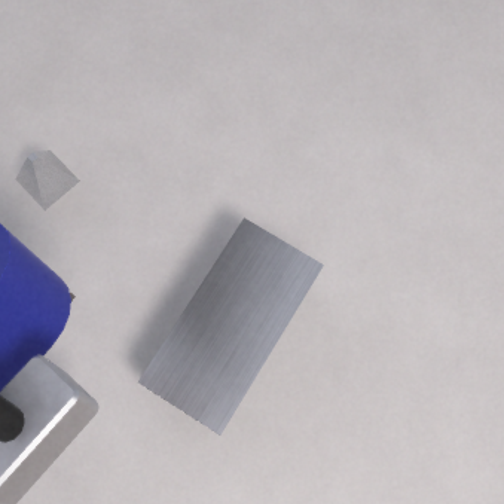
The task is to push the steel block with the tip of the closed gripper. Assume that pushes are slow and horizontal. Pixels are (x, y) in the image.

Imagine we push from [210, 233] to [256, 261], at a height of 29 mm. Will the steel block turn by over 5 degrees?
Yes.
